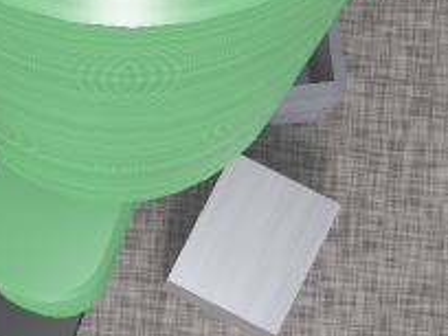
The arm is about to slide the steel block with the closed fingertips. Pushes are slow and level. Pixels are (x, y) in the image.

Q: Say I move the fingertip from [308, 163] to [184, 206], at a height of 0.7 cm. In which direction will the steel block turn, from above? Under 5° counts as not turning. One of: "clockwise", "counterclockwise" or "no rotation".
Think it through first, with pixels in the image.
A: In the image, it goes mostly left.
The center of mass is at [247, 248]. Projected to the push's height, it's at [244, 251].
The push's line passes above the center of mass.
Pushing left, above the center of mass, turns it counterclockwise.
Answer: counterclockwise
